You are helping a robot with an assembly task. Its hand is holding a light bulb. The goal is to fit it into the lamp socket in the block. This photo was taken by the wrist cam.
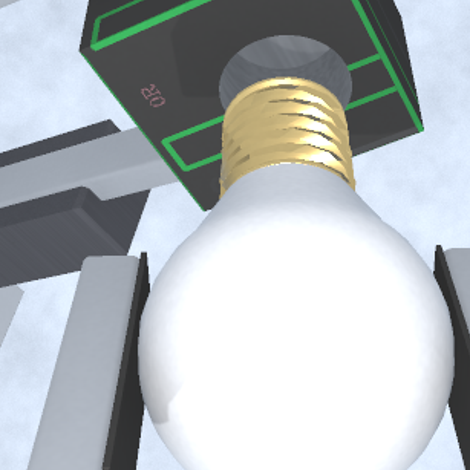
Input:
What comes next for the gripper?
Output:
It's lined up and straight, so push it straight in.
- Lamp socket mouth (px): [285, 90]
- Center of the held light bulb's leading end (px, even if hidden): [284, 123]
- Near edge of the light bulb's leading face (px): [282, 77]
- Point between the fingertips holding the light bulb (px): [291, 292]
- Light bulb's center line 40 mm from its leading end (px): [296, 373]
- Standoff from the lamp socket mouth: 7.6 mm
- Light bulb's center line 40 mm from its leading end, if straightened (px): [296, 373]
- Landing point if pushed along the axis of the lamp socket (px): [282, 88]
